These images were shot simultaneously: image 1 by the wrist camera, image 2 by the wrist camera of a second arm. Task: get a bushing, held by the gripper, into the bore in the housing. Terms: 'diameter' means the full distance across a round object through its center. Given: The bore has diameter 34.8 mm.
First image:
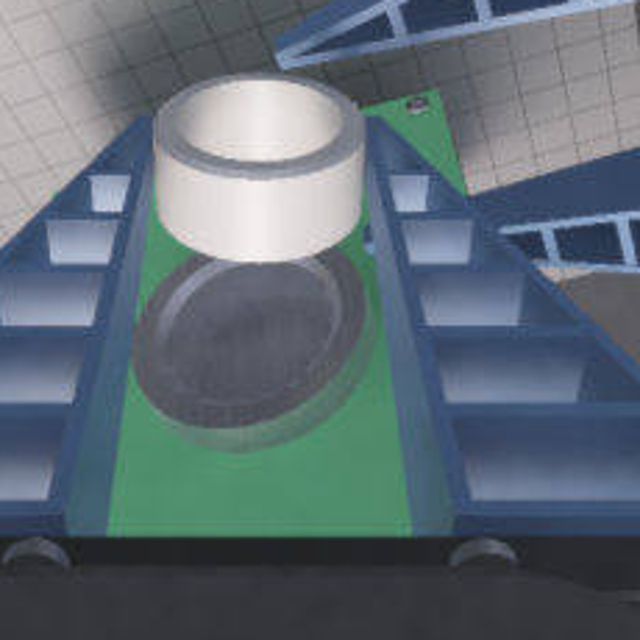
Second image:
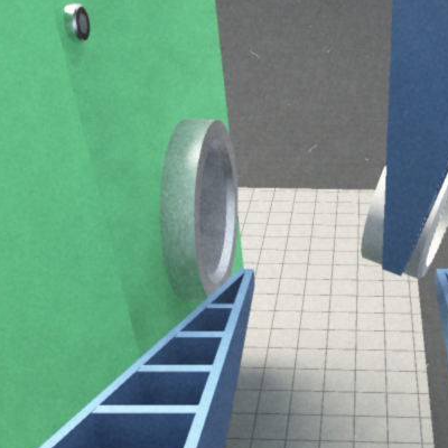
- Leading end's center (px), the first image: [259, 200]
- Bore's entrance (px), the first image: [245, 320]
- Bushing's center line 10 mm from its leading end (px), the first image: [259, 144]
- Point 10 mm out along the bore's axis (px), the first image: [229, 289]
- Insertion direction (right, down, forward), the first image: [0.30, 0.71, 0.64]
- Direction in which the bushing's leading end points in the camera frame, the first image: [0.00, 0.86, 0.52]
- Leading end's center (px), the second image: [387, 195]
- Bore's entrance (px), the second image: [219, 212]
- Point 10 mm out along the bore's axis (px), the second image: [255, 213]
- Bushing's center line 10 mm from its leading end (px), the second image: [427, 209]
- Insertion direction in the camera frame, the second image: [-1.00, -0.04, 0.05]
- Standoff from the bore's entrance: 45.3 mm
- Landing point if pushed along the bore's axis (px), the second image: [196, 188]
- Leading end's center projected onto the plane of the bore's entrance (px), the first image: [333, 369]
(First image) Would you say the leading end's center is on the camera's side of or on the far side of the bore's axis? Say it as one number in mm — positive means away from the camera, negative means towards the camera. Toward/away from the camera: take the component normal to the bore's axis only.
-20.1
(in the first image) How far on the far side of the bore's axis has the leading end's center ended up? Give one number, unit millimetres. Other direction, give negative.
-20.1
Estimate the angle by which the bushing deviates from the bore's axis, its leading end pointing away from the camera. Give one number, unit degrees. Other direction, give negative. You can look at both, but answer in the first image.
-5
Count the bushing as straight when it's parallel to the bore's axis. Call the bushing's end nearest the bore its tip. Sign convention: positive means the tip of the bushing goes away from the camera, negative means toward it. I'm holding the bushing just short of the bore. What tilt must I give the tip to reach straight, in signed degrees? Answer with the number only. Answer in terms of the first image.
5
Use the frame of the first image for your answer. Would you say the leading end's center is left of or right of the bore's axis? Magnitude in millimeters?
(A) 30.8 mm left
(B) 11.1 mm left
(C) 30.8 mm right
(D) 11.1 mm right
D
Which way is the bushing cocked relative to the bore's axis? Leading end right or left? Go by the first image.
Left
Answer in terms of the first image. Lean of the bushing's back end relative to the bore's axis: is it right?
Yes
